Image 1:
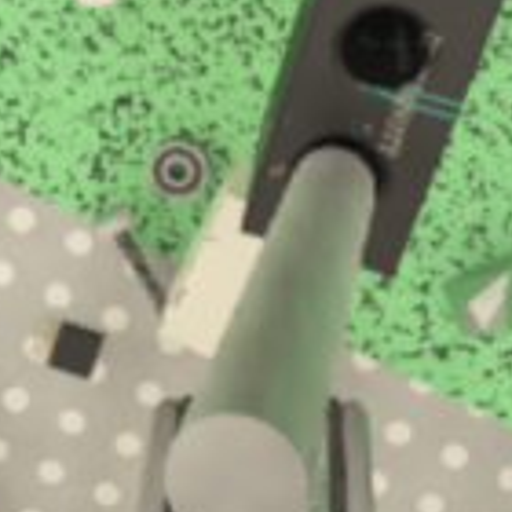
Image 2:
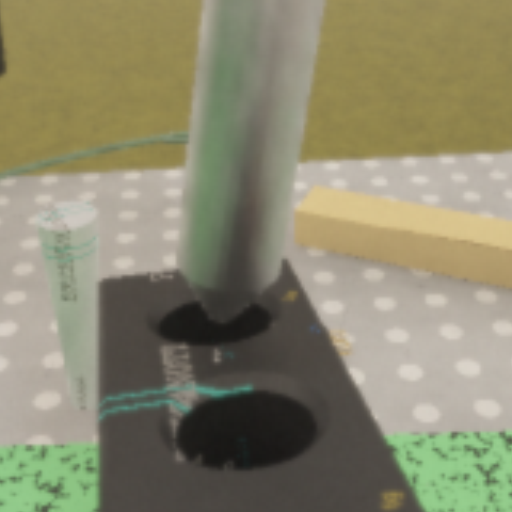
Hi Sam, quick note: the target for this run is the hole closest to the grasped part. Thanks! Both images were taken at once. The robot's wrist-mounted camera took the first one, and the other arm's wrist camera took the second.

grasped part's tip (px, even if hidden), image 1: (338, 171)
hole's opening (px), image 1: (339, 179)
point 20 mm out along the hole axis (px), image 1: (336, 239)
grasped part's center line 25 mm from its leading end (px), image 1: (323, 219)
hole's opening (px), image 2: (214, 312)
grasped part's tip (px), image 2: (221, 314)
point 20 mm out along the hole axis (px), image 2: (206, 195)
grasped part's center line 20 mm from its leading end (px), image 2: (236, 204)
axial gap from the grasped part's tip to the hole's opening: 0.7 mm
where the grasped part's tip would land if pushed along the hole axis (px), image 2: (221, 317)
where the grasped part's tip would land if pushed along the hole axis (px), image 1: (338, 169)
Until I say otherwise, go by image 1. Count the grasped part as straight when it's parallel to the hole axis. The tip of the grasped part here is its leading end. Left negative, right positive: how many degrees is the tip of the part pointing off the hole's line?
5°
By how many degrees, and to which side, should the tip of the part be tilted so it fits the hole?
5° to the left
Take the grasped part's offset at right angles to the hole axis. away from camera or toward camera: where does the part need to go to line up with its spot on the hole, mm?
away from camera, 2.5 mm
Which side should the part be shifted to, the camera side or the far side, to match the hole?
The far side, 2.5 mm.
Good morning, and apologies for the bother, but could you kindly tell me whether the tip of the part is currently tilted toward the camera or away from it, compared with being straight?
Away
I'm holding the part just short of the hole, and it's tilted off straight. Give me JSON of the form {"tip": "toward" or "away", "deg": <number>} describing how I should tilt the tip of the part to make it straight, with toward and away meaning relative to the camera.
{"tip": "toward", "deg": 13}
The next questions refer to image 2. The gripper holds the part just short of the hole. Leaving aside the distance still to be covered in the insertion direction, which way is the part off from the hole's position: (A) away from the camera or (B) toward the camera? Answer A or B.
B
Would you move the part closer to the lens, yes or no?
No
